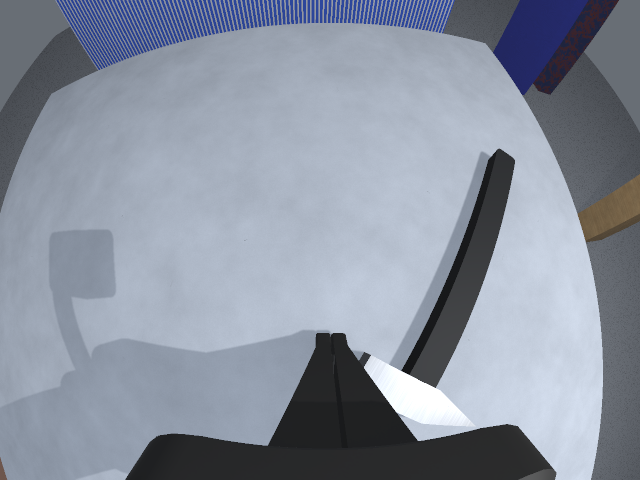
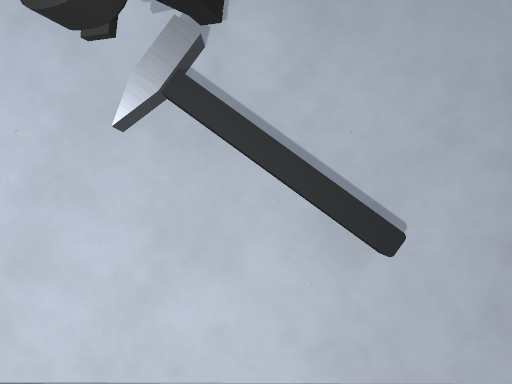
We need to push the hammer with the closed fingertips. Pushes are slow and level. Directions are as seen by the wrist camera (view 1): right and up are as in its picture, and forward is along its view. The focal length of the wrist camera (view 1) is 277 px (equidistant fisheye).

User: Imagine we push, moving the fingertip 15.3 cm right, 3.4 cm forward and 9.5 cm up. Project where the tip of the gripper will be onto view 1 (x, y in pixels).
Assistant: (503, 210)

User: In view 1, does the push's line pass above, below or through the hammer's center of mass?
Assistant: Above it

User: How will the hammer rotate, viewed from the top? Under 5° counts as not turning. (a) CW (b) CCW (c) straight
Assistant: a

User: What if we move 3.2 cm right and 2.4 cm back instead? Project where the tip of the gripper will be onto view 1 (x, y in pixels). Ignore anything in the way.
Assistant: (387, 360)

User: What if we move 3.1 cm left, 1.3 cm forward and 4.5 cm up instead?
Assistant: (283, 275)
